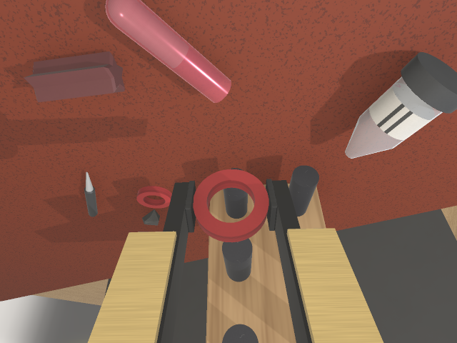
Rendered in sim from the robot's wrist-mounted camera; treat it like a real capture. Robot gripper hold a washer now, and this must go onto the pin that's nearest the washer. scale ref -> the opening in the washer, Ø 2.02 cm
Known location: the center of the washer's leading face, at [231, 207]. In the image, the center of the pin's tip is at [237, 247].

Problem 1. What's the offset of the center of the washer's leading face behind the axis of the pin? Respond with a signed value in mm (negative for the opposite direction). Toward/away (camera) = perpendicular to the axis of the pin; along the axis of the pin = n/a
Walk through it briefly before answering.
Leading end at [231, 207], pin at [237, 247]
Gap along the axis ≈ 55.2 mm
Pushed straight on, it lands at [235, 249]
Its miss has a component of 1.1 px toward the viewer
Scale that way ≈ 1.62 px/mm
Offset = 1.1 / 1.62 = 0.7 mm
Answer: -0.7
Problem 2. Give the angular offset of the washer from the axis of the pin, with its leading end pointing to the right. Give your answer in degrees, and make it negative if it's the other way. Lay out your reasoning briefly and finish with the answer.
Leading end at [231, 207]
10 mm back along its center line: [230, 196]
If it were straight, that would be at [230, 196]
The difference has a component of 0.0 px to the right
At about 2.44 px/mm, that's 0.0 / 2.44 = 0.0 mm
Its rear end leans asin(0.0 / 10) = 0° that way
Answer: 0
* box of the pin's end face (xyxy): [222, 233, 252, 263]
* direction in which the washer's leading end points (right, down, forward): [0.05, 0.56, 0.83]
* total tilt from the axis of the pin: 0°
